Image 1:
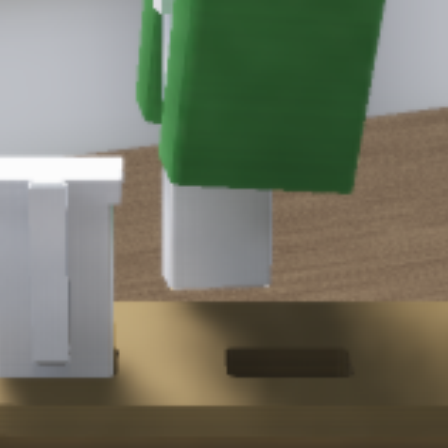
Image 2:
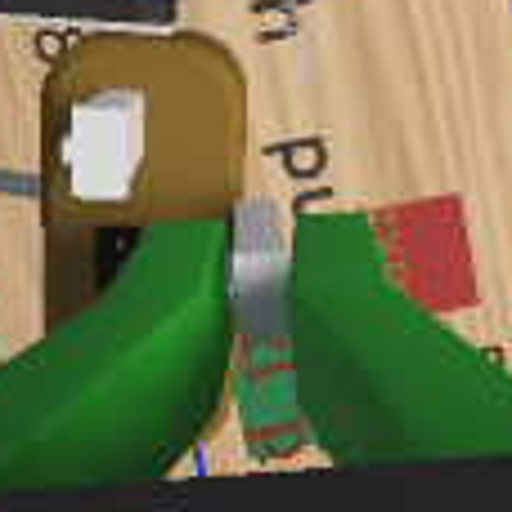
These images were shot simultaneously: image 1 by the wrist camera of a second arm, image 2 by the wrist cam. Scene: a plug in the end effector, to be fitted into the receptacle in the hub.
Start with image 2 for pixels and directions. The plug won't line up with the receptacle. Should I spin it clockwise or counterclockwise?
Spin it 7° clockwise.

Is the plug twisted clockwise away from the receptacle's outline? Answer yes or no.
No

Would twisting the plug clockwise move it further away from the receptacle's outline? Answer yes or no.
No

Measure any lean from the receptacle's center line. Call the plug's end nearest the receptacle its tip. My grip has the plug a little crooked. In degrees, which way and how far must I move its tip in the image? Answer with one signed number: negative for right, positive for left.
-3°

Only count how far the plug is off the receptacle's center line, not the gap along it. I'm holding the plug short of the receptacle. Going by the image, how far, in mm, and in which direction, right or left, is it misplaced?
16.4 mm, right

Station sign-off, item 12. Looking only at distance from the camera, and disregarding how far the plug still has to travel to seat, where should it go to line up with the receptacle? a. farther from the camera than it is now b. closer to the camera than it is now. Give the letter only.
a

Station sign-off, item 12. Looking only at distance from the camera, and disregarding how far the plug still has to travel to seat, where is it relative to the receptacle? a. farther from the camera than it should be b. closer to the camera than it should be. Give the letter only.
b
